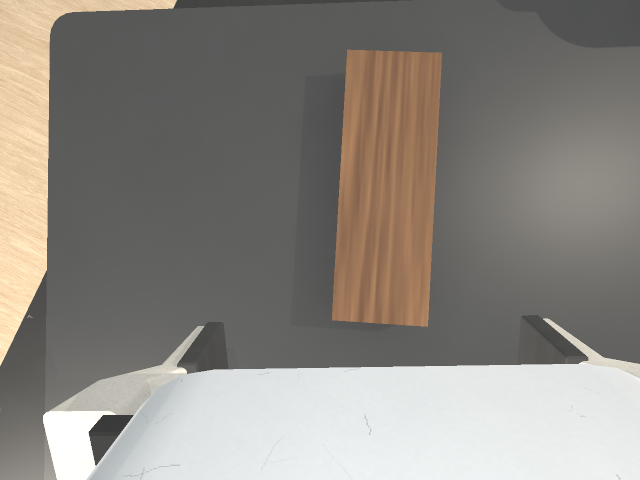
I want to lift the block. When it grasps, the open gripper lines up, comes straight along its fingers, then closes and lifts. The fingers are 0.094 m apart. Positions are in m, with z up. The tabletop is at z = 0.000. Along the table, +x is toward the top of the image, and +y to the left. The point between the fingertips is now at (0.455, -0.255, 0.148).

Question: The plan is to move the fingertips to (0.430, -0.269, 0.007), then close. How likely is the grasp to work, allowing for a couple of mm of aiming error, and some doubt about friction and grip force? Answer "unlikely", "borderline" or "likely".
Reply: unlikely

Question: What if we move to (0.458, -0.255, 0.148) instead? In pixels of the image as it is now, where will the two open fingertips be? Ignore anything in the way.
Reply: (226, 336) and (518, 330)

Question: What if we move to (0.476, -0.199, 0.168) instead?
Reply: (13, 285) and (341, 277)

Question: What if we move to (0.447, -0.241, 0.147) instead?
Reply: (186, 366) and (473, 362)
